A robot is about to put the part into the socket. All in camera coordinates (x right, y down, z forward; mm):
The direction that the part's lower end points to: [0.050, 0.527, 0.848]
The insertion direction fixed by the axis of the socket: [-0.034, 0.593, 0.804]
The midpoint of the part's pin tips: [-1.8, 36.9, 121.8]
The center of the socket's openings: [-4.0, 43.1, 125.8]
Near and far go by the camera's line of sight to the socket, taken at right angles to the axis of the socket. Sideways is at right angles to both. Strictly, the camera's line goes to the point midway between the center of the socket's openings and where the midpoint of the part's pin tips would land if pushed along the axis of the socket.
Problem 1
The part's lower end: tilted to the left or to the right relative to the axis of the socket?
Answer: Right
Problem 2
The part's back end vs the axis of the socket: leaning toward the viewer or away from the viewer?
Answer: Toward
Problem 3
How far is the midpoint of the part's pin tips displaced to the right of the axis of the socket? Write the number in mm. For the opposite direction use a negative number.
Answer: 1.9
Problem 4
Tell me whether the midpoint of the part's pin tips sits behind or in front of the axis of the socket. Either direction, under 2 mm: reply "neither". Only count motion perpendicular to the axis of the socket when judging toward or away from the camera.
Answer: Behind
